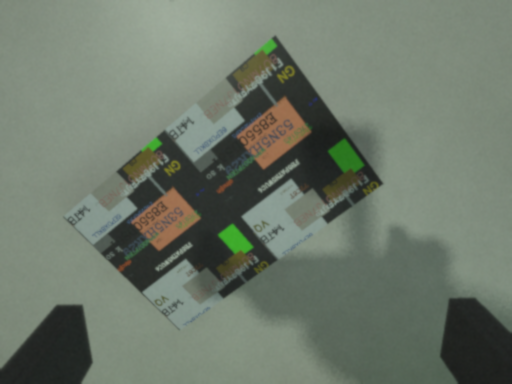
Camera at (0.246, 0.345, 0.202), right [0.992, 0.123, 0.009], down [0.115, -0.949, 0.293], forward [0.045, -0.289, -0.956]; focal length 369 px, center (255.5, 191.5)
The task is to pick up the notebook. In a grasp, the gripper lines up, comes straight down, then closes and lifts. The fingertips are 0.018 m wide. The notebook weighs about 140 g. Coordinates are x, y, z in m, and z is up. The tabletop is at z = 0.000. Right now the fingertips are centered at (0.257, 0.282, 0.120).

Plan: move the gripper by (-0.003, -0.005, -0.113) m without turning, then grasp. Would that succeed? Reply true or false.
false

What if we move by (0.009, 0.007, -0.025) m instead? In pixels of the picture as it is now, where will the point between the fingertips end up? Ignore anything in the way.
(294, 264)

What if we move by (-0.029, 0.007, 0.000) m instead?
(155, 294)

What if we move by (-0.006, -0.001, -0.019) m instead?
(244, 291)

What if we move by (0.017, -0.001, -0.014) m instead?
(321, 310)
